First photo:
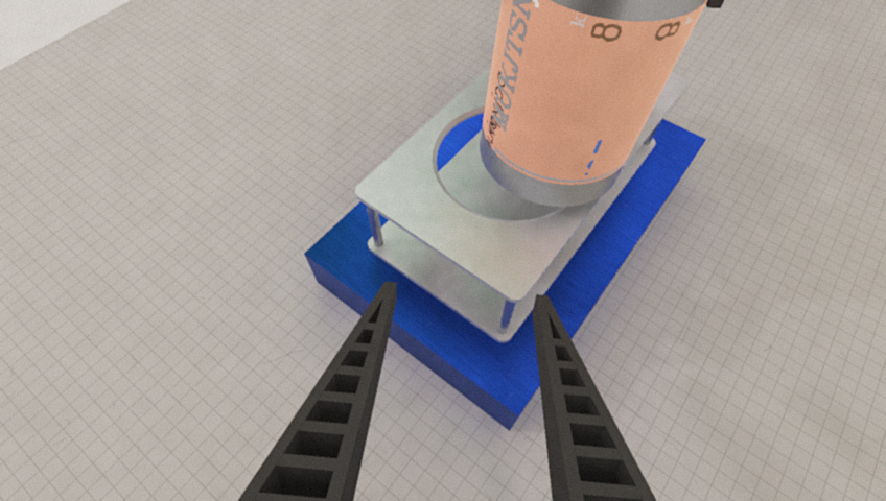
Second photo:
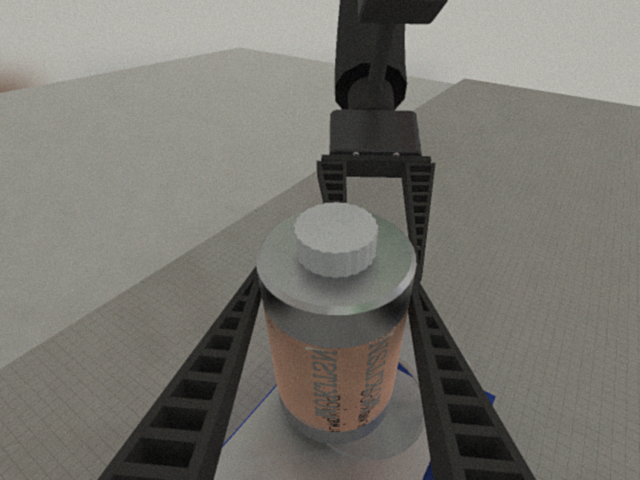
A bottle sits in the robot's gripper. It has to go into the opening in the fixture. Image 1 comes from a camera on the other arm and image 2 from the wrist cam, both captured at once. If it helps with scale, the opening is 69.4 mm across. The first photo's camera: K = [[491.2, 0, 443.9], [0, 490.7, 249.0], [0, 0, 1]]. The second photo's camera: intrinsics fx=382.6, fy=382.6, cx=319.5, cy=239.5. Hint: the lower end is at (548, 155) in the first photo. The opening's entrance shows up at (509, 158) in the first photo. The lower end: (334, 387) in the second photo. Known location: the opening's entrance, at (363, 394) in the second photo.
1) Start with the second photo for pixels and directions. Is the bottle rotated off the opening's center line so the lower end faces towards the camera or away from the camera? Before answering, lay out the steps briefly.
If it were straight, the bottle would be seen about 33° from end-on
It's seen about 30° from end-on
Its top leans 33 - 30 = 3° towards the camera, so its lower end points away from the camera
So: Away

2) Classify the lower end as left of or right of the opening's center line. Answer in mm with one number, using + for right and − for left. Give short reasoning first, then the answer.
Lower end at (334, 387), opening at (363, 394)
Gap along the axis ≈ 4.7 mm
Pushed straight in, it lands at (334, 392)
Its miss has a component of 29.6 px left
Scale that way ≈ 1.73 px/mm
Offset = 29.6 / 1.73 = 17.1 mm
So: -17.1
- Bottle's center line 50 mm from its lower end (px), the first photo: (578, 59)
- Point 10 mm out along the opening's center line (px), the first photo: (512, 143)
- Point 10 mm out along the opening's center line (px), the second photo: (365, 384)
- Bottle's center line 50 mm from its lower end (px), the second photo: (335, 334)
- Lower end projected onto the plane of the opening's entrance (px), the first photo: (546, 162)

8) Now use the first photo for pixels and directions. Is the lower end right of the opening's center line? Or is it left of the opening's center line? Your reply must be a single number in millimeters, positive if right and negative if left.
17.1

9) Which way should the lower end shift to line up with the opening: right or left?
Left
